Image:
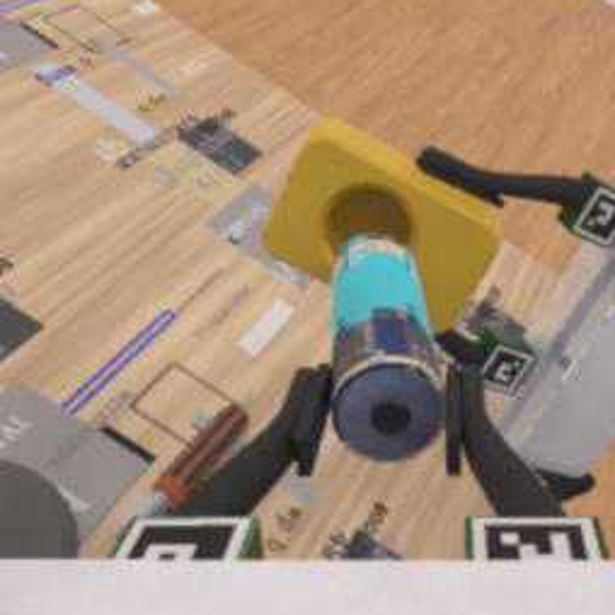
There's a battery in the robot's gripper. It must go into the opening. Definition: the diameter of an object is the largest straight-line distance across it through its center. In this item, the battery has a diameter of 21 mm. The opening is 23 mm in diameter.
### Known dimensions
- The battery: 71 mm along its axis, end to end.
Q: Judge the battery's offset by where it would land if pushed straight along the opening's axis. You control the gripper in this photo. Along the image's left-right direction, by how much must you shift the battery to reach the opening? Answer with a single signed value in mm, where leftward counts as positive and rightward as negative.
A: +3.0 mm
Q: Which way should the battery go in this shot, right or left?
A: It should go left.
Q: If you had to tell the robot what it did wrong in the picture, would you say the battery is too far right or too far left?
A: I'd say it's too far right.
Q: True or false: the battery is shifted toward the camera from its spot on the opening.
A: False
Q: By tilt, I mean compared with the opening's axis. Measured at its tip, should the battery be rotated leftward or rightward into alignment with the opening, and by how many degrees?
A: Rightward, 5.2°
